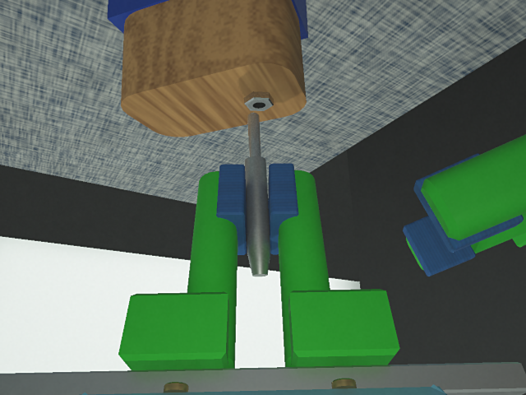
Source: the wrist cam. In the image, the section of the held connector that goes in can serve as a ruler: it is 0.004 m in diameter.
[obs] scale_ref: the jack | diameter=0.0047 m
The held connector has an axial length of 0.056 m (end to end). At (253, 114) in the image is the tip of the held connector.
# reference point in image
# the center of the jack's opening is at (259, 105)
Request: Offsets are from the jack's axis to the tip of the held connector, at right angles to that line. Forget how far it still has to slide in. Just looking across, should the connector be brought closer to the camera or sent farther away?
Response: farther away

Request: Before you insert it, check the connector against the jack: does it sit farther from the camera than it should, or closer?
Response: Closer

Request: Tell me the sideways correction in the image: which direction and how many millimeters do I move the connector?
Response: Right, 2 mm

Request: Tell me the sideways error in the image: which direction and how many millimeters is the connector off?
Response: Left, 2 mm

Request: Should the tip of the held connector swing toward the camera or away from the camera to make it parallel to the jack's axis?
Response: Toward

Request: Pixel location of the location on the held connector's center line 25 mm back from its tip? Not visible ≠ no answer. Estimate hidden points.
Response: (256, 180)

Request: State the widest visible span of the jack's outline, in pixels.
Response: 13

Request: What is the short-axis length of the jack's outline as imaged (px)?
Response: 6

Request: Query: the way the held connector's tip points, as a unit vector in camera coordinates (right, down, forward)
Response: [-0.04, -0.93, 0.36]

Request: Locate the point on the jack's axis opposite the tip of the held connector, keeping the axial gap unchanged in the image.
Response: (259, 120)

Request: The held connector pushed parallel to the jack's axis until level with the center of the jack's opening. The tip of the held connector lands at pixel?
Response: (252, 98)

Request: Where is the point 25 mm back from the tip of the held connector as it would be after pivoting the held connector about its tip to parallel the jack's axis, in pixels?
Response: (256, 183)
